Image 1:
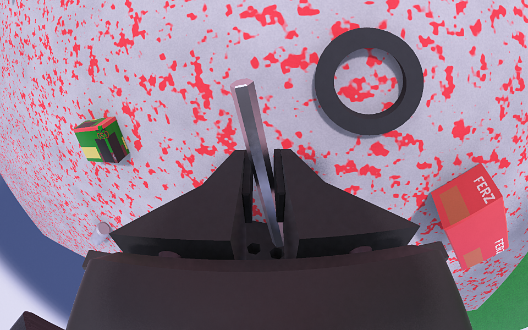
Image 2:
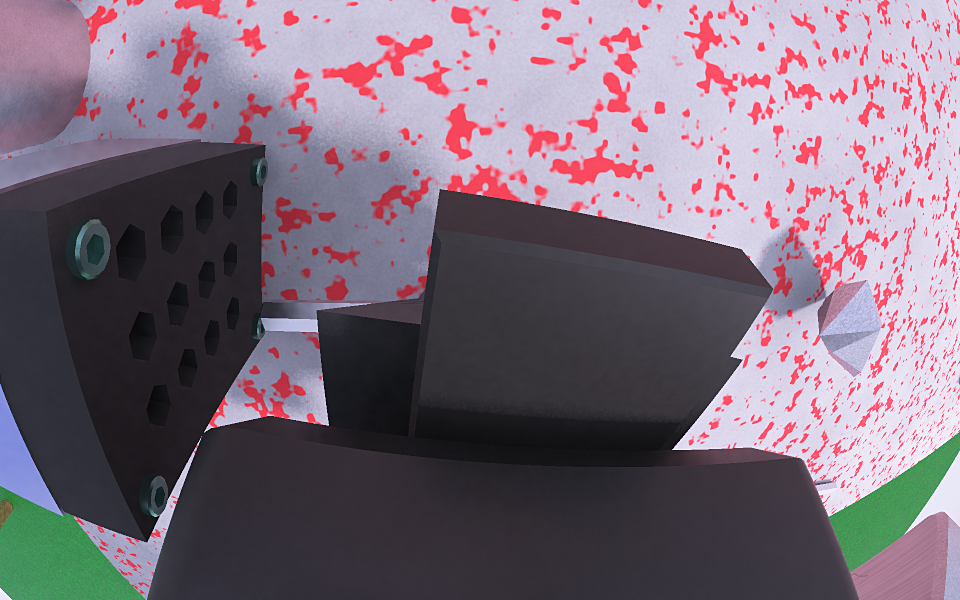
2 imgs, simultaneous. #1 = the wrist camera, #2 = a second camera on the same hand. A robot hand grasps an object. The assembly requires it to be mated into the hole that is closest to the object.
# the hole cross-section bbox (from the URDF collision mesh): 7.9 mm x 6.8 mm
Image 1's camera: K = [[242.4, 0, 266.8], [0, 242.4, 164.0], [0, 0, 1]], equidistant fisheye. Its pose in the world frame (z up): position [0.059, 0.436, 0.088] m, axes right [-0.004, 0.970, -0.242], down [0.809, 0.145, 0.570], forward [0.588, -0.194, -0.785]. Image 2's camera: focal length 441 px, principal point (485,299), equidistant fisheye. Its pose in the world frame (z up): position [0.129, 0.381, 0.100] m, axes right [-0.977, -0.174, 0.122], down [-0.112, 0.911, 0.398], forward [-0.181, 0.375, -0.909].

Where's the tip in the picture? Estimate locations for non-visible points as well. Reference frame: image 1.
(279,242)
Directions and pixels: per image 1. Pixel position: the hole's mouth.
(276,253)
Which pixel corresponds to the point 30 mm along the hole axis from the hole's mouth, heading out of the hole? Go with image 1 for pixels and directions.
(279,214)
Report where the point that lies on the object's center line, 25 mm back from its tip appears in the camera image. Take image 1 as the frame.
(272,211)
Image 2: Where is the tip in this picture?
(266,314)
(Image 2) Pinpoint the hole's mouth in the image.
(233,313)
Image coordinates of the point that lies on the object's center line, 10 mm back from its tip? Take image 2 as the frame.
(307,315)
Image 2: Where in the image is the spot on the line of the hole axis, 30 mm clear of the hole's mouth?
(368,330)
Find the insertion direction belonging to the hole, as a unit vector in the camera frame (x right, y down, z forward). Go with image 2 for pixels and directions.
[-0.98, -0.11, -0.18]
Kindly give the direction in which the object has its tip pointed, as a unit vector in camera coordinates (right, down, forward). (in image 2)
[-1.00, -0.01, -0.03]
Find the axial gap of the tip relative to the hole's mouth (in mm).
6.9
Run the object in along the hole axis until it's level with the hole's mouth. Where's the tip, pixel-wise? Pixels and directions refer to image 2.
(237,311)
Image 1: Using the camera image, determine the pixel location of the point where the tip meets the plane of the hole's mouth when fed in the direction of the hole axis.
(279,249)
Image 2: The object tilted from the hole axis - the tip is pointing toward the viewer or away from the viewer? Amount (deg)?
9.0° away
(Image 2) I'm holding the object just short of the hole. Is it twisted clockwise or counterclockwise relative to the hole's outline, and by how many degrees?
Counterclockwise, 15.6 degrees.
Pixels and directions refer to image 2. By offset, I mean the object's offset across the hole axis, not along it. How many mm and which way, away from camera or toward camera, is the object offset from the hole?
2.5 mm away from the camera.
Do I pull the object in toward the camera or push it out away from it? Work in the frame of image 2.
Pull it in toward the camera, 2.5 mm.
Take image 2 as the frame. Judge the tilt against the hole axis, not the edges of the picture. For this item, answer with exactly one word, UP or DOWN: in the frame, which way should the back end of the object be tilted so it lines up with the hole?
DOWN
